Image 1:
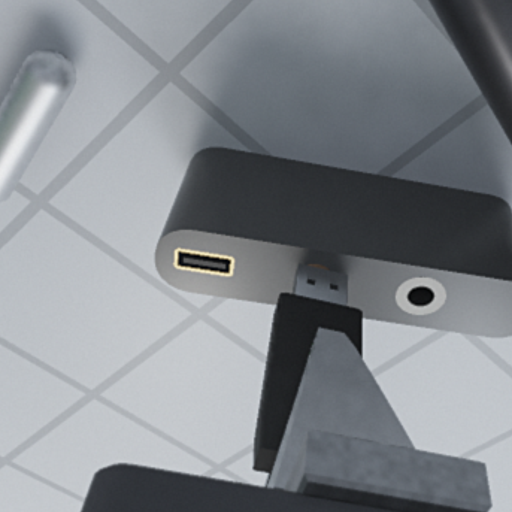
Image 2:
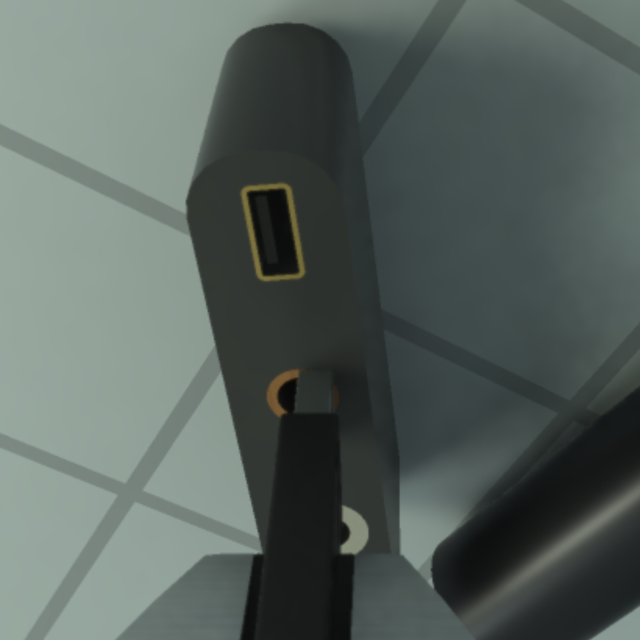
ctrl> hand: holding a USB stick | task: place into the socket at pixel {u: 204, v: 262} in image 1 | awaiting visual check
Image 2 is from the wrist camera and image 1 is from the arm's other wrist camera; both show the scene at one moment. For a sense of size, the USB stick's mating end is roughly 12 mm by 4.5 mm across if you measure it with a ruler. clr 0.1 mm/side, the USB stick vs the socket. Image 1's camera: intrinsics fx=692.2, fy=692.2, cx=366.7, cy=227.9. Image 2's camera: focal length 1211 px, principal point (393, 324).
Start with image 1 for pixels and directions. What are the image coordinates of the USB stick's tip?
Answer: (321, 275)

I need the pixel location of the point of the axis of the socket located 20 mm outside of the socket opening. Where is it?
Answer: (185, 323)

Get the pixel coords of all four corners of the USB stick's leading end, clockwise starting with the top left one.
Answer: (298, 262), (348, 274), (343, 288), (294, 276)

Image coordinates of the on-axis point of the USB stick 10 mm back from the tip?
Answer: (318, 304)

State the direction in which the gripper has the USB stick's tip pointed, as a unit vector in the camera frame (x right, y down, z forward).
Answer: [0.00, -0.60, 0.80]

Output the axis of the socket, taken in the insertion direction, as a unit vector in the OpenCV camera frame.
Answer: [0.00, -0.60, 0.80]

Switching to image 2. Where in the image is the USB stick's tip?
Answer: (317, 404)

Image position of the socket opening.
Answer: (273, 233)

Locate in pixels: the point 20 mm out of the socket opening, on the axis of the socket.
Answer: (258, 333)

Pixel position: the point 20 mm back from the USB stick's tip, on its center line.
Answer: (309, 512)

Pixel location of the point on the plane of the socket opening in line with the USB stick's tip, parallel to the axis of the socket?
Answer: (317, 403)

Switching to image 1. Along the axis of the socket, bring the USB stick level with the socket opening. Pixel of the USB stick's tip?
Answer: (321, 275)

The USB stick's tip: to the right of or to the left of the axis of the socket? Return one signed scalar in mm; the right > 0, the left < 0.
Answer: 27.0

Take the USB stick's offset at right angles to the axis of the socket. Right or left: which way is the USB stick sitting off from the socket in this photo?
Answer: right

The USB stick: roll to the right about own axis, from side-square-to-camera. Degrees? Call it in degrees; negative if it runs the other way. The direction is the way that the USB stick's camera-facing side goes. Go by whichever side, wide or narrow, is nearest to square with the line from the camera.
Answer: 11.2

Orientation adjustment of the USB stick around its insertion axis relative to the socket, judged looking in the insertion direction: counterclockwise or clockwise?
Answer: counterclockwise

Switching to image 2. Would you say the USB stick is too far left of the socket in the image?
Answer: No

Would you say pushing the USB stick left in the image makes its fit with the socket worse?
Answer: No

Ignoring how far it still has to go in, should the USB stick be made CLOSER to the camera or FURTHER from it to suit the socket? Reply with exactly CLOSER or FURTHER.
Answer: CLOSER

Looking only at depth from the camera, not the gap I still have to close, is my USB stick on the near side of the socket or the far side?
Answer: It's on the far side.
